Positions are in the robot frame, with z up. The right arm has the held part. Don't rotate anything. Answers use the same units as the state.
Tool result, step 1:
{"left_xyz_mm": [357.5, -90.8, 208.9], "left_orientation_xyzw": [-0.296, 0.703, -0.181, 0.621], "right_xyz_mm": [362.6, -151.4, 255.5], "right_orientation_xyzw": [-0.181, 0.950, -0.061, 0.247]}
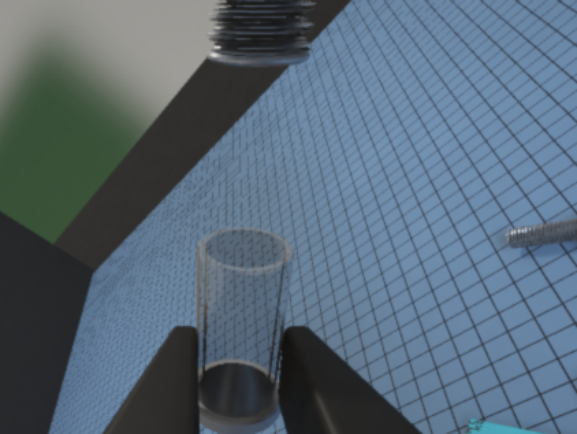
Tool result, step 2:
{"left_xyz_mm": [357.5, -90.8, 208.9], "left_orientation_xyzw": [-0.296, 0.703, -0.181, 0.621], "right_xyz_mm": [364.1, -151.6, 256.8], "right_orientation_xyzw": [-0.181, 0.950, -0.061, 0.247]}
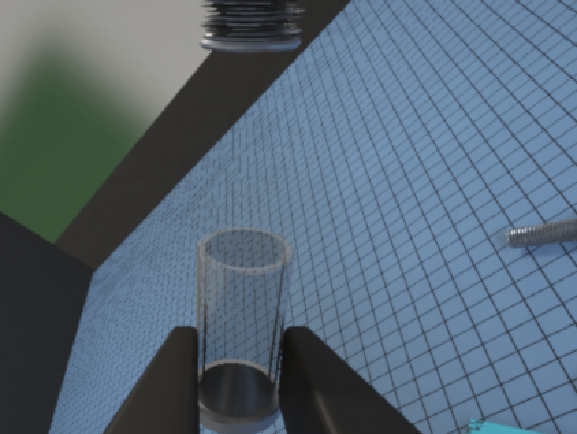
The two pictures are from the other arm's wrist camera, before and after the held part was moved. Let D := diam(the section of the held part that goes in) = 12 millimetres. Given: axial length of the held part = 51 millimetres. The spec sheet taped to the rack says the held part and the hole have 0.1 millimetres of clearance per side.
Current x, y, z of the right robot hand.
[364.1, -151.6, 256.8]

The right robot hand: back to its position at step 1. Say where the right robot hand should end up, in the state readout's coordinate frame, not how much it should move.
[362.6, -151.4, 255.5]

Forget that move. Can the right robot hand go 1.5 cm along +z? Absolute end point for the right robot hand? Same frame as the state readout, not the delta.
[364.1, -151.6, 271.8]
